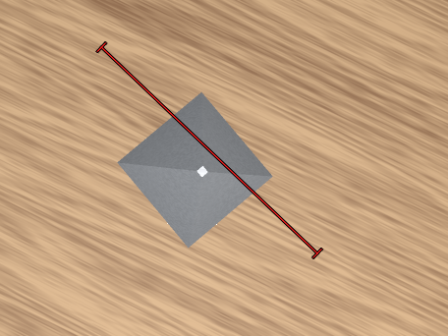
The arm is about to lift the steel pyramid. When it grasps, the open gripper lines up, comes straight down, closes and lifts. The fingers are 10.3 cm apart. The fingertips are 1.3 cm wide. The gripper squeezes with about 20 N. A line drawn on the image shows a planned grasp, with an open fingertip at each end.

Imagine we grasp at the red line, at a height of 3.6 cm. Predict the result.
The fingers miss it, and close on air.
